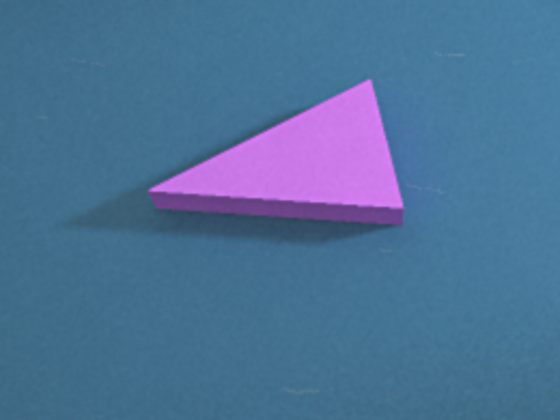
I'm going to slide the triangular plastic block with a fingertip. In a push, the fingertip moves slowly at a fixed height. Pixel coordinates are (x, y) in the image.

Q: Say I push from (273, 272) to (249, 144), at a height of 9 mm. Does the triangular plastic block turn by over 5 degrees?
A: Yes
